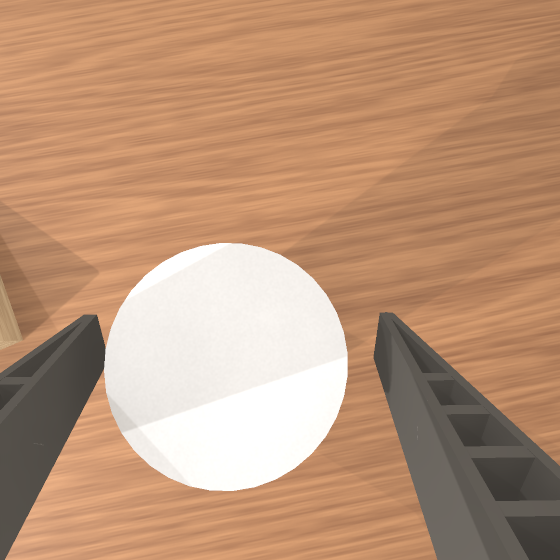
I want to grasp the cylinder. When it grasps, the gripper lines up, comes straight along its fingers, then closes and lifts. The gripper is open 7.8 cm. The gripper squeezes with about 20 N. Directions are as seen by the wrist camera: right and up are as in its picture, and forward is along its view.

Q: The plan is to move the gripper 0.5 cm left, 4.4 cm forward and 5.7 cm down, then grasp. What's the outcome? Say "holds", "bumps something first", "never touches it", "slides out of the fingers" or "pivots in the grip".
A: never touches it

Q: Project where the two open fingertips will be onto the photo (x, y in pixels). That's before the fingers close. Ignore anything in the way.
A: (142, 462) and (337, 460)

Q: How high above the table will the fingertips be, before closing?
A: 3.6 cm

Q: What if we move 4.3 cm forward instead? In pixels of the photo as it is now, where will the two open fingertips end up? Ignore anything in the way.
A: (153, 321) and (349, 320)

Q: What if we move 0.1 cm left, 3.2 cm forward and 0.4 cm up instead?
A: (141, 313) and (352, 312)

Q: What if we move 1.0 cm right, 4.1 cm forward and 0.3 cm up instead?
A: (176, 315) and (374, 313)

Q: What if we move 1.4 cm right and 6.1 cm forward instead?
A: (199, 316) and (374, 315)
